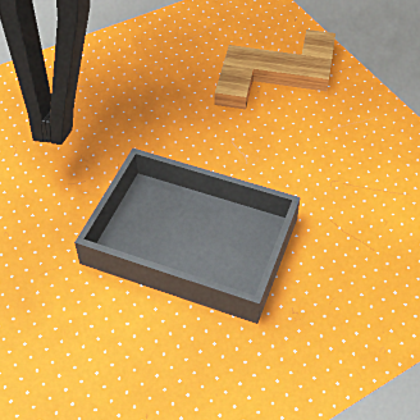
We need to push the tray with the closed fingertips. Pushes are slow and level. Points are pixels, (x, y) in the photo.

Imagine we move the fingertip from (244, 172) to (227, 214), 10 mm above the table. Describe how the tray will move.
It slides, and turns clockwise by about 10° (seen from above).
